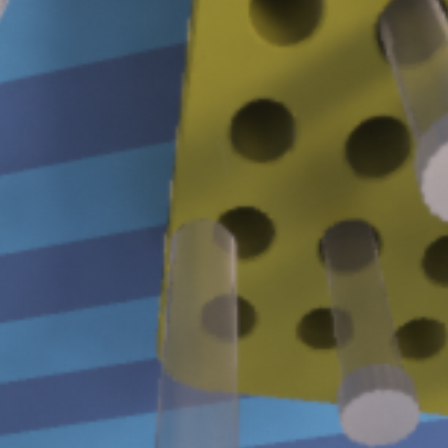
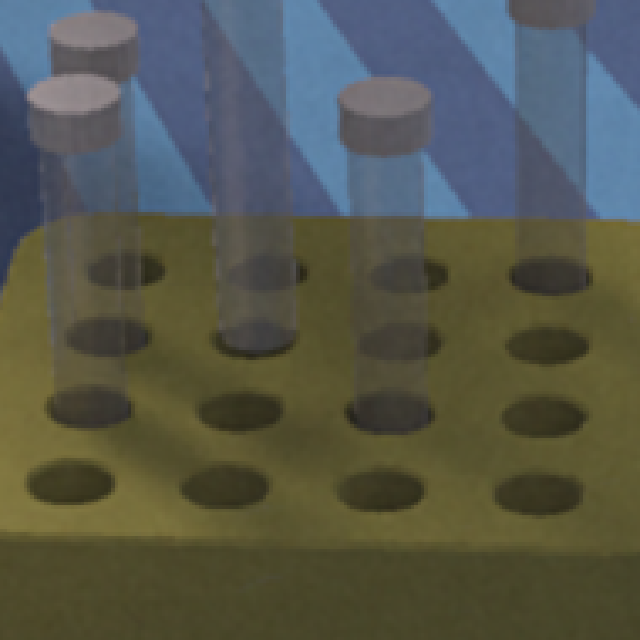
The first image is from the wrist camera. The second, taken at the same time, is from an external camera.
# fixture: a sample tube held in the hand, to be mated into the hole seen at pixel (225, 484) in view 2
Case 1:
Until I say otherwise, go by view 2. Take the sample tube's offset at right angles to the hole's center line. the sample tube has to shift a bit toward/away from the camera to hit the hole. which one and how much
away, 10 mm
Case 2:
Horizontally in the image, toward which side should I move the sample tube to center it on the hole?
The left.
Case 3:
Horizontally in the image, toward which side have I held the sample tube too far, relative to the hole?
The right.
